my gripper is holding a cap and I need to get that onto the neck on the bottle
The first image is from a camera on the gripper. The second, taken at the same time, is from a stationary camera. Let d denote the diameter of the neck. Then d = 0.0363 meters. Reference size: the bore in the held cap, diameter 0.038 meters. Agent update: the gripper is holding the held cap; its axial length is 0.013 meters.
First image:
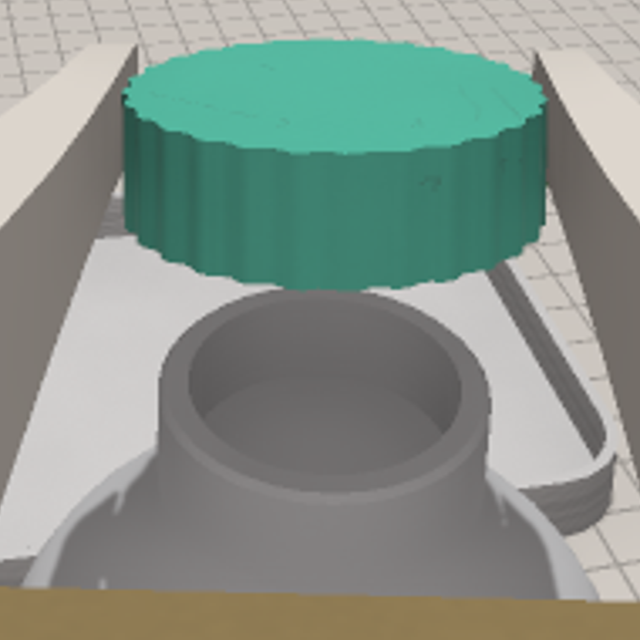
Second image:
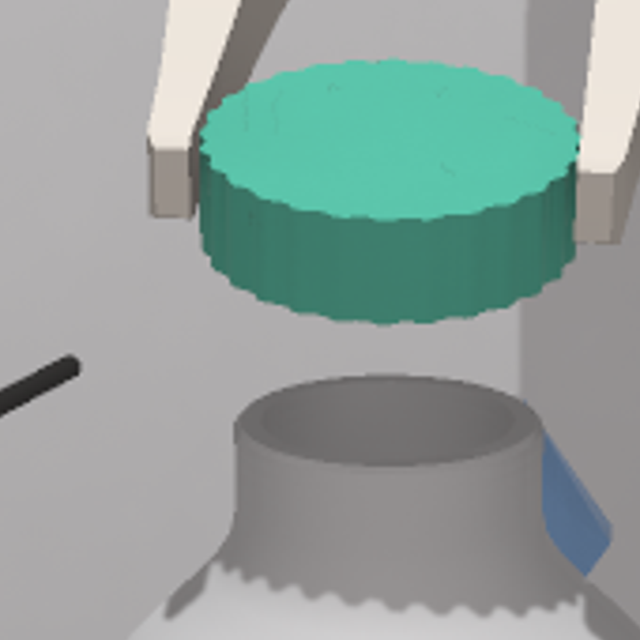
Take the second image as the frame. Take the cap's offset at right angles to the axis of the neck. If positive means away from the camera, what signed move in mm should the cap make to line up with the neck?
-1.2 mm

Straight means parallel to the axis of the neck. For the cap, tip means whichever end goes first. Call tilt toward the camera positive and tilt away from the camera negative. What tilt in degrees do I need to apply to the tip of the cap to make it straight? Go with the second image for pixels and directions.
+12°

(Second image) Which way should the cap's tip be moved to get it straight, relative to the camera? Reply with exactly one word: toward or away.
toward

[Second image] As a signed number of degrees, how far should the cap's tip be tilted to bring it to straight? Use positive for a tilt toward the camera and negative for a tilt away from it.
+12°
